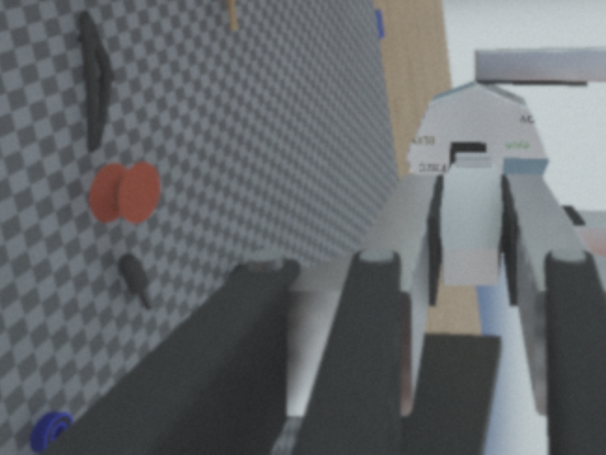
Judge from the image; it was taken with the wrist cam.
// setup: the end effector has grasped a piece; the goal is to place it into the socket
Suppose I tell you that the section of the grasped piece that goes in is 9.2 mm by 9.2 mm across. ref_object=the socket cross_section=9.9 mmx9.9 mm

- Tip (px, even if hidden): (474, 168)
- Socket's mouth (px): (468, 160)
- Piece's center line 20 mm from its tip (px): (472, 206)
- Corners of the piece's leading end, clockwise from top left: (457, 152), (490, 152), (490, 184), (457, 184)
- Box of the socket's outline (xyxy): [449, 141, 486, 178]
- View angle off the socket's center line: 13 degrees
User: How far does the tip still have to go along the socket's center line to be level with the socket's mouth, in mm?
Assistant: Can't tell exactly when looking along the axis: probably 0 to 18 mm. A side view would settle it.
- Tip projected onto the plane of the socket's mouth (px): (474, 159)
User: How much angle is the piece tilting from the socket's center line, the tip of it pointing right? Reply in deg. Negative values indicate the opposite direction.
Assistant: 0
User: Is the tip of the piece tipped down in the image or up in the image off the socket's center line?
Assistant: Up
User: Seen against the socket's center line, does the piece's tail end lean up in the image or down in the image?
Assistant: Down
